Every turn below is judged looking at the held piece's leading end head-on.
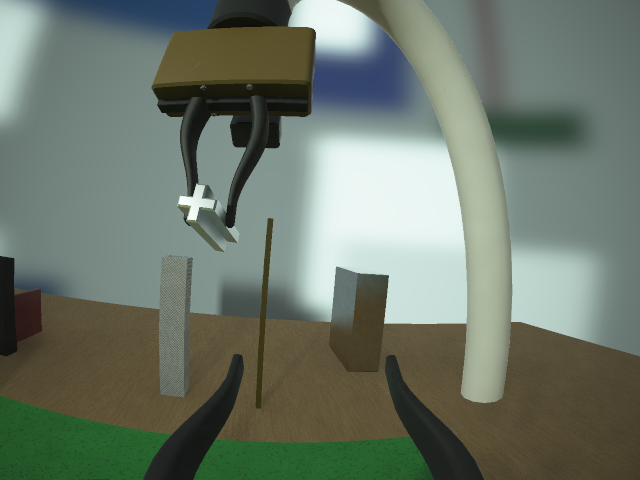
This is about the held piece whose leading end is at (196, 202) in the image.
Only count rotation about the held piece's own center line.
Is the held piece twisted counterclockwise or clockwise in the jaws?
clockwise
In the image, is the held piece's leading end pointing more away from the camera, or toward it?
toward
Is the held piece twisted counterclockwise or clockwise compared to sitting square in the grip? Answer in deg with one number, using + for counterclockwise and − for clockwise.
-6
